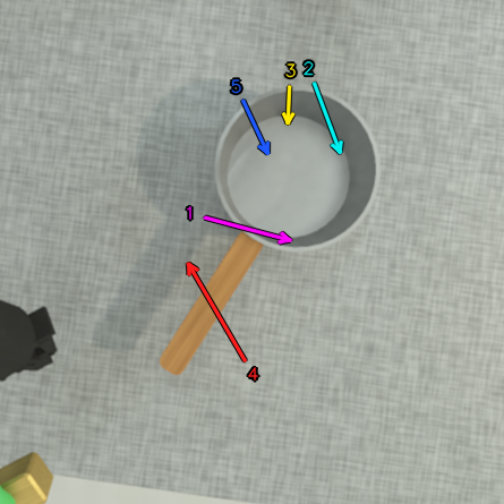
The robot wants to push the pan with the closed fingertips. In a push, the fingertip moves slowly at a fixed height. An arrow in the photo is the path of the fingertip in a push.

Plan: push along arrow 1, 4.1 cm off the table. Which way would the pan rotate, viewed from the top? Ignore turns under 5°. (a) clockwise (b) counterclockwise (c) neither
b

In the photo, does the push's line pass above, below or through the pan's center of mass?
Below it

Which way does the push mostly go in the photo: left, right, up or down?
right

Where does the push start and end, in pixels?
From [205, 217] to [289, 240]
